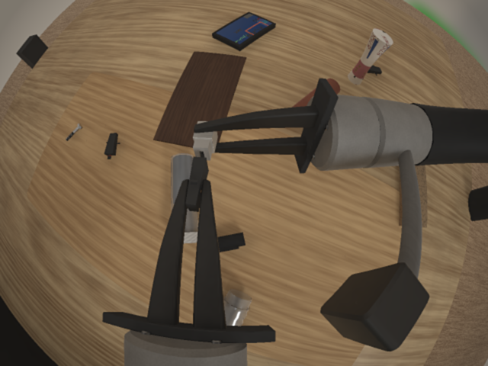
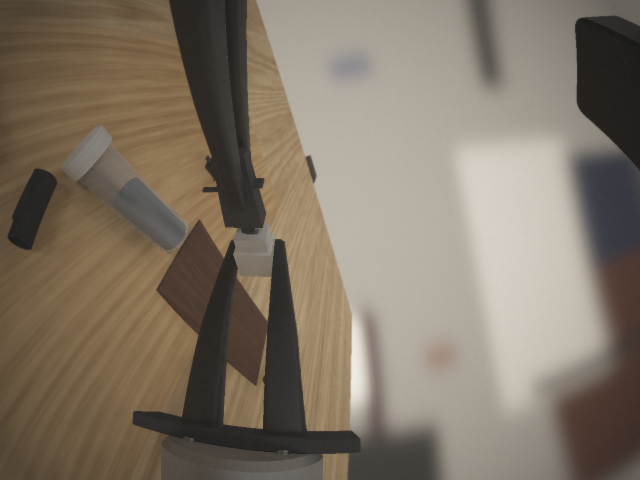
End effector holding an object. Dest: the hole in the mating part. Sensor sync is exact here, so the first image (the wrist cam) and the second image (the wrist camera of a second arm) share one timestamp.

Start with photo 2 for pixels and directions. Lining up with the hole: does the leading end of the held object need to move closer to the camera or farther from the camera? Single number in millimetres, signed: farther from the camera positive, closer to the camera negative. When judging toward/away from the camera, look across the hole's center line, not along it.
0.7

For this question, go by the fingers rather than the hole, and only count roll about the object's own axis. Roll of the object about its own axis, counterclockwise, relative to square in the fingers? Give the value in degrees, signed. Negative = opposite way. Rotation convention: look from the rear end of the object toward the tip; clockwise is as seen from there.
-1.5

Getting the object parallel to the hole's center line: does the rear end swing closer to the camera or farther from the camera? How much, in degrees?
0.5 degrees closer

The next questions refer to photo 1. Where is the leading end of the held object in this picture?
[203, 156]

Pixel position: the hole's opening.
[201, 154]

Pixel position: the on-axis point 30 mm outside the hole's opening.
[193, 192]

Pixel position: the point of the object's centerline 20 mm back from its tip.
[197, 181]

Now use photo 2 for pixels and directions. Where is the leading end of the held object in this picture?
[248, 231]

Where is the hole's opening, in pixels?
[251, 231]

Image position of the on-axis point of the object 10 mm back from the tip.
[244, 214]

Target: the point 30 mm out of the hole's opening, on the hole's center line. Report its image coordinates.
[239, 173]

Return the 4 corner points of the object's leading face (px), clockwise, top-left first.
[243, 229], [255, 229], [254, 233], [241, 233]

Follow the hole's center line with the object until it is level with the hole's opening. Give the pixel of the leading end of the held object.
[249, 233]

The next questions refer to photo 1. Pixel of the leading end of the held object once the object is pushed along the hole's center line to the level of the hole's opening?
[203, 154]
